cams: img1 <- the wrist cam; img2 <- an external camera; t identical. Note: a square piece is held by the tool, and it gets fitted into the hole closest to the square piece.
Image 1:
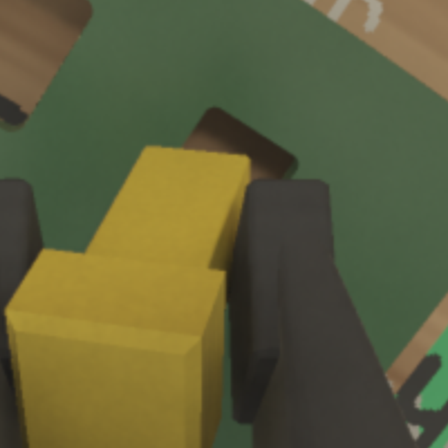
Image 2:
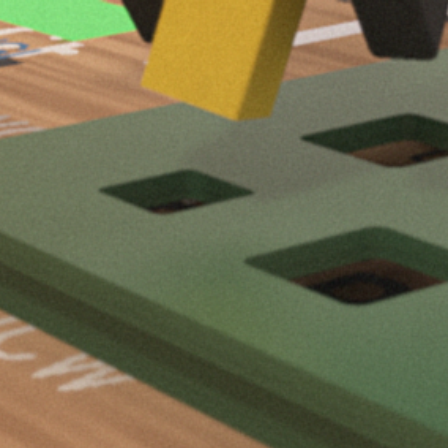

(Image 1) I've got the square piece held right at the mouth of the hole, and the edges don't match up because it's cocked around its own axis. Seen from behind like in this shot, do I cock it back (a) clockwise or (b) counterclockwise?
a
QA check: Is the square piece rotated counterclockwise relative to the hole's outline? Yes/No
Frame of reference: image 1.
Yes
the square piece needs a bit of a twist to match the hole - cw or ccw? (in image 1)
cw
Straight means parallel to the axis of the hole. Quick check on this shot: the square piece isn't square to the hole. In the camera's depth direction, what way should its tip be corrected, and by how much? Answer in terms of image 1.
Away from the camera, 9°
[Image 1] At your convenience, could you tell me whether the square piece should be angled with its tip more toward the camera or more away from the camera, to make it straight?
Away
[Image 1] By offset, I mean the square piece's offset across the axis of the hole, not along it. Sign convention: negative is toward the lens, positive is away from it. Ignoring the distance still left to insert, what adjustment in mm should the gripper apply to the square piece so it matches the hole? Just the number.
2
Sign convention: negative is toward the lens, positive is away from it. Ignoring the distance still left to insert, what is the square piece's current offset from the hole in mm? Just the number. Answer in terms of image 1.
-2
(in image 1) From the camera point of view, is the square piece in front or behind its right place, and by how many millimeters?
In front, 2 mm
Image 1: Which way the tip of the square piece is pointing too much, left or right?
It points too much to the right.
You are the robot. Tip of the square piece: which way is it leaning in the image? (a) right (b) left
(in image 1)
a
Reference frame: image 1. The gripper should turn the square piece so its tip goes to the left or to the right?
So the tip goes to the left.
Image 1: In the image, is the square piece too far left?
Yes
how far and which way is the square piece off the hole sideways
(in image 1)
4 mm left
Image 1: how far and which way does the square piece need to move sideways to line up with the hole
4 mm right
